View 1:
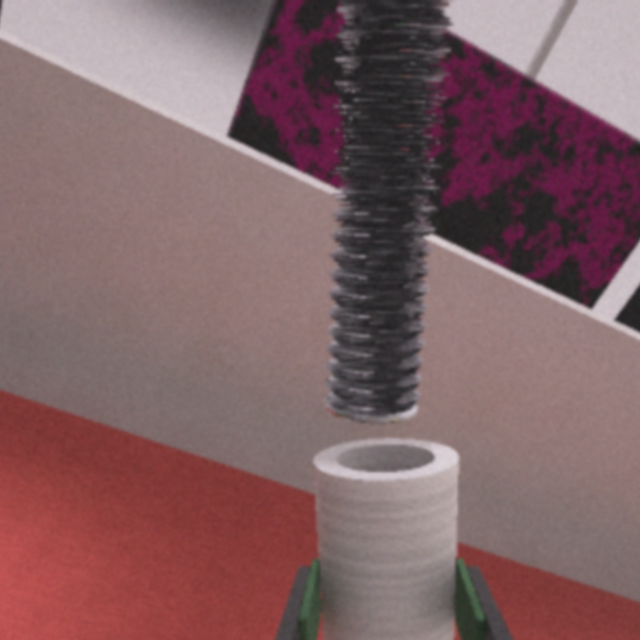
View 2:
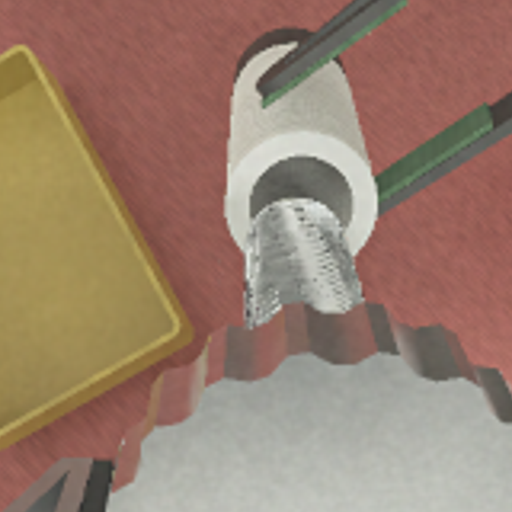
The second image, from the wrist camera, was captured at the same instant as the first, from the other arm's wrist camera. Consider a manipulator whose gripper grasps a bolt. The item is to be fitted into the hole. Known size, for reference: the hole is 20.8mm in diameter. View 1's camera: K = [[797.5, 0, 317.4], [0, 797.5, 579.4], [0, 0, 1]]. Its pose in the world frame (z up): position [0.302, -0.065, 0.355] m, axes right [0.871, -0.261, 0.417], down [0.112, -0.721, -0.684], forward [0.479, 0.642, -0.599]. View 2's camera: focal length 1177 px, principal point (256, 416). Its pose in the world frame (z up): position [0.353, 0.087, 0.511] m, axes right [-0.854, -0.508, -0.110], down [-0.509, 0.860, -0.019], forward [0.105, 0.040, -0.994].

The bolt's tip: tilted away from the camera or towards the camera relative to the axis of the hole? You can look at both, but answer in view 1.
Away

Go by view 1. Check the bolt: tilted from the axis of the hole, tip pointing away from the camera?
Yes

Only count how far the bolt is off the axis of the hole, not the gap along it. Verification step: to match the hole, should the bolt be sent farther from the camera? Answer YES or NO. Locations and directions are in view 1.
NO

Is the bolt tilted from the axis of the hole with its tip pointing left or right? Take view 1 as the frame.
Left

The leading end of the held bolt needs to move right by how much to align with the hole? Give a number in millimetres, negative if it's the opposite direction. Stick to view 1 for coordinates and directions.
2.8

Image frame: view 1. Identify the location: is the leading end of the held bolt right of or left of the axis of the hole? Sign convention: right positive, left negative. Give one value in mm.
-2.8
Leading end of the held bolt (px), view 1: (371, 410)
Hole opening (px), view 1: (385, 457)
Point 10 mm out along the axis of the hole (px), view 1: (384, 409)
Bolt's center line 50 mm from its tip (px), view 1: (387, 136)
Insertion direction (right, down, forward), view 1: [0.05, 0.91, 0.42]
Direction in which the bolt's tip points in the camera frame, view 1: [-0.03, 0.87, 0.48]
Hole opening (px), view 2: (301, 206)
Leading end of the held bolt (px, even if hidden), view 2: (295, 245)
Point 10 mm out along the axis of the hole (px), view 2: (303, 224)
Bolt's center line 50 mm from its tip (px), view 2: (306, 334)
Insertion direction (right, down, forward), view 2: [0.00, -0.50, 0.87]
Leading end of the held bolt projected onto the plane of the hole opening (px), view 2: (294, 228)
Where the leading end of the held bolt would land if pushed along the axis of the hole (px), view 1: (372, 452)

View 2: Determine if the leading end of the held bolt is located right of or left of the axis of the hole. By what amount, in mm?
Left, 1.7 mm

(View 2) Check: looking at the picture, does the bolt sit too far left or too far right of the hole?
Too far left
